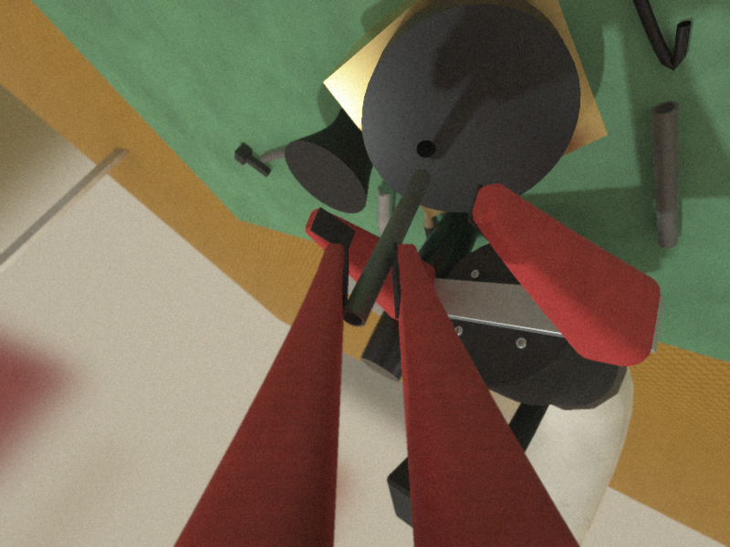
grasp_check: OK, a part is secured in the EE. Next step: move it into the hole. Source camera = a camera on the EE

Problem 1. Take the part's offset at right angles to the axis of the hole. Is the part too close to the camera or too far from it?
Too far
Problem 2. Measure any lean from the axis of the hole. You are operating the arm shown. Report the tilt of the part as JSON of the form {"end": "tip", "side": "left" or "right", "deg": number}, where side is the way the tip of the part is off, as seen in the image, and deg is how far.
{"end": "tip", "side": "right", "deg": 11}
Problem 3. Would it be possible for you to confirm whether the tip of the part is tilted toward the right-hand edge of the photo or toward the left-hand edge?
It is tilted toward the right-hand edge.
